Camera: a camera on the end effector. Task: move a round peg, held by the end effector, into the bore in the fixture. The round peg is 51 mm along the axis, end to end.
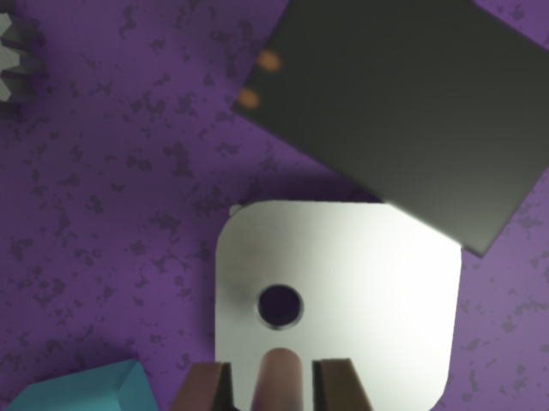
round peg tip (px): (280, 368)
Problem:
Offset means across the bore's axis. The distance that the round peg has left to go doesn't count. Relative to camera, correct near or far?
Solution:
Near
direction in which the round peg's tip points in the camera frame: [0.05, -0.08, 1.00]
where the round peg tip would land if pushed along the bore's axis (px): (282, 328)
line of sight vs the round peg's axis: 23 degrees
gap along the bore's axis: 22.9 mm
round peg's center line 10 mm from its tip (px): (279, 386)
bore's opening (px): (279, 307)
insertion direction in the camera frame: [0.03, -0.20, 0.98]
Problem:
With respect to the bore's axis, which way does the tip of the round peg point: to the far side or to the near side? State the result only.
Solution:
far side
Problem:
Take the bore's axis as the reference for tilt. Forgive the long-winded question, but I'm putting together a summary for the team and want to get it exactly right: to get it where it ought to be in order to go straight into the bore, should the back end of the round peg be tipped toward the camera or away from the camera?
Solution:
Away
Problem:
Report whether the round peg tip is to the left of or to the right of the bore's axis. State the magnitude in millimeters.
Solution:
1.2 mm right
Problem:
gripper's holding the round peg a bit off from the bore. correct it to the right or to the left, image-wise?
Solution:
to the left
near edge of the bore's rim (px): (279, 286)
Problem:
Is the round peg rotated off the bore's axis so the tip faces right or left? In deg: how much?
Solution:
1 degree right
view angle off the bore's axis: 23 degrees
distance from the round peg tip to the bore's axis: 6.7 mm
